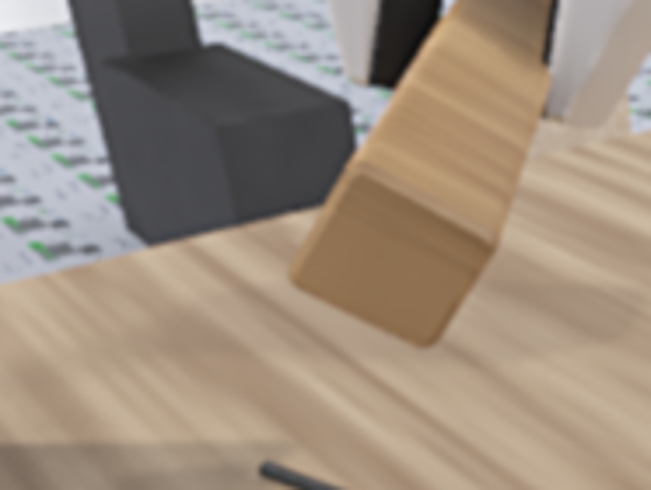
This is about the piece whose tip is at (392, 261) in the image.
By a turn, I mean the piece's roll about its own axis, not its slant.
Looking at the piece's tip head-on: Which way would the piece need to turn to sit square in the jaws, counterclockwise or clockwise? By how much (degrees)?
28° counterclockwise
